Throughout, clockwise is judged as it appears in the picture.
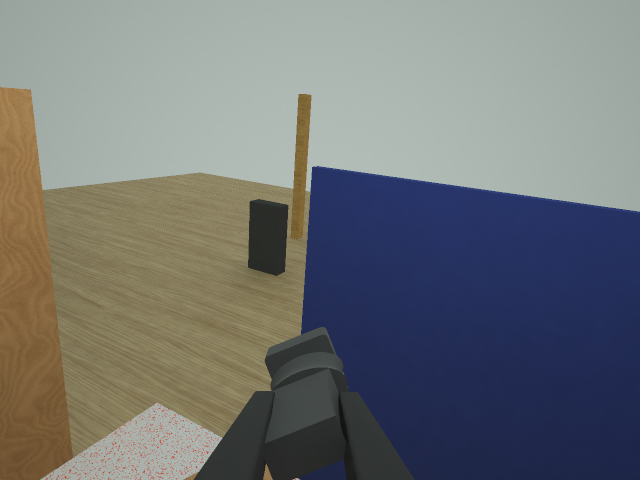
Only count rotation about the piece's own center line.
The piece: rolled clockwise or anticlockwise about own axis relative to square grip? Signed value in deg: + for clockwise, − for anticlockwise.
-23
